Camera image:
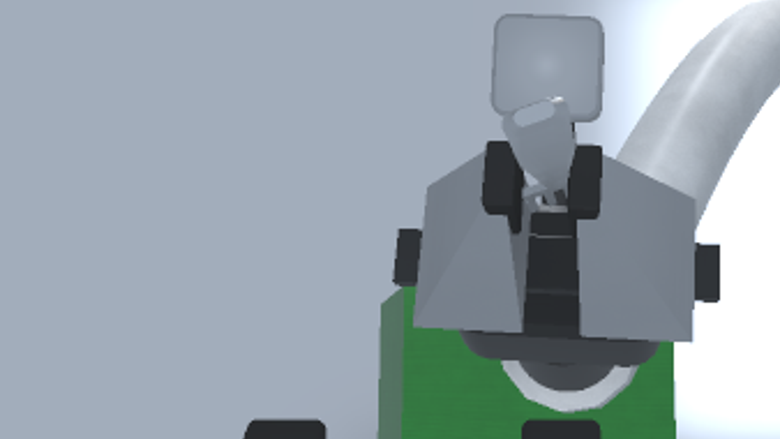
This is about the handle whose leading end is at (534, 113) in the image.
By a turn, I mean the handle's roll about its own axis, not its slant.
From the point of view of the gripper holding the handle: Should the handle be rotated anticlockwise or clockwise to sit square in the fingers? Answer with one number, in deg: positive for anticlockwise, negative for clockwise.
22
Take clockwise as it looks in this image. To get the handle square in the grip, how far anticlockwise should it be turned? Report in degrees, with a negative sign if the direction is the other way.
-22
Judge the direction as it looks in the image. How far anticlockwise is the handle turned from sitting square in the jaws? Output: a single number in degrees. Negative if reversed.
22
